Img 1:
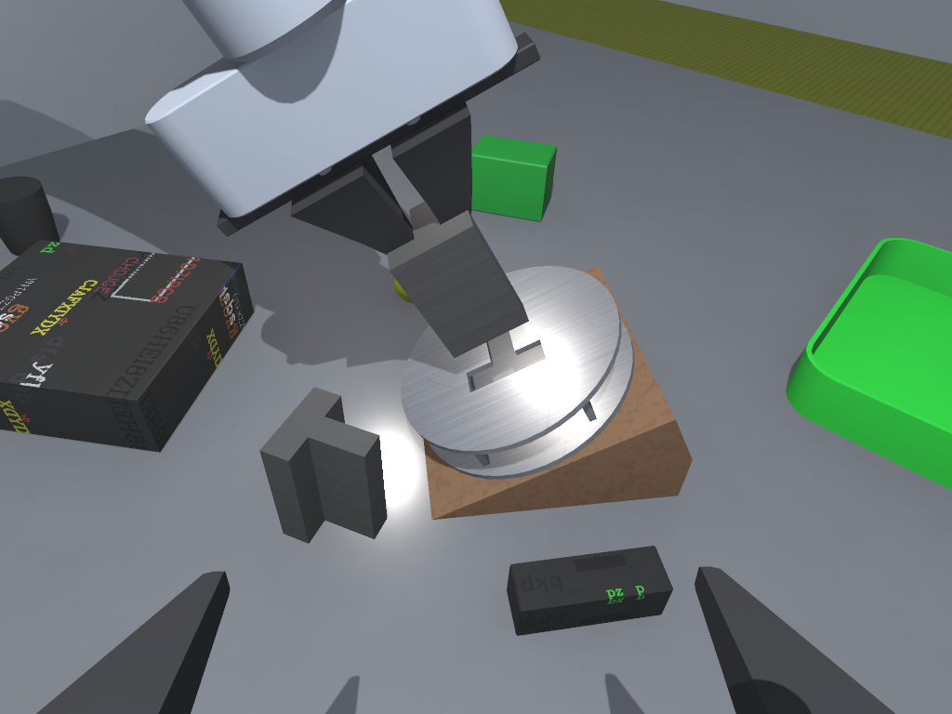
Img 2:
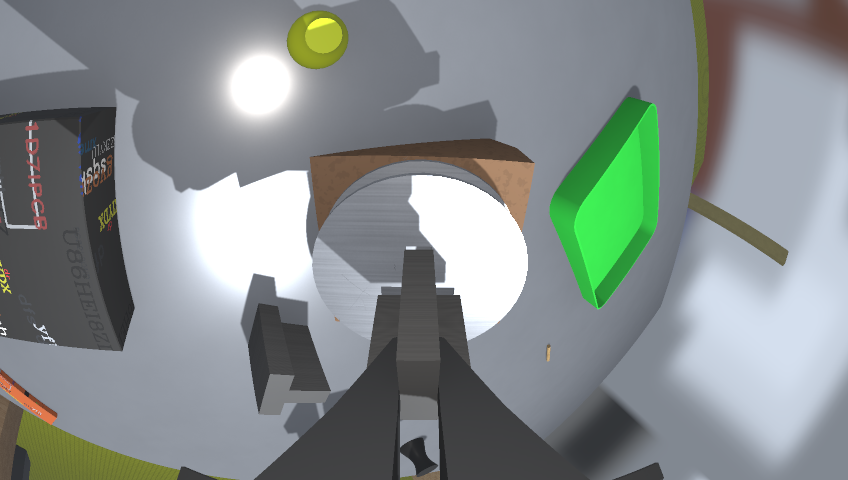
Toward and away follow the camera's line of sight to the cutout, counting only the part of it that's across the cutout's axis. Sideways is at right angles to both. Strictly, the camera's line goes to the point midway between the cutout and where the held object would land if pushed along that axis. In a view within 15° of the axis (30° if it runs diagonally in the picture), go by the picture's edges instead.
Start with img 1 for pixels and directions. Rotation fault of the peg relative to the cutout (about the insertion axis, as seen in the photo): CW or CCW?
CCW
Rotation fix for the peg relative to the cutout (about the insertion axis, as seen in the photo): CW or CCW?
CW
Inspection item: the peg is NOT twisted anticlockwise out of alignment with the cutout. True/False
False
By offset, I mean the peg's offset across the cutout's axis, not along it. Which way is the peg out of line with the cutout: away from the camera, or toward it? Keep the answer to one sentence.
It is out of line away from the camera.
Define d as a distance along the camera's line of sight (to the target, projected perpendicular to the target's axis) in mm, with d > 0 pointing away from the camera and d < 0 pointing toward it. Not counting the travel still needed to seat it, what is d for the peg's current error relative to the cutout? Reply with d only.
7.9
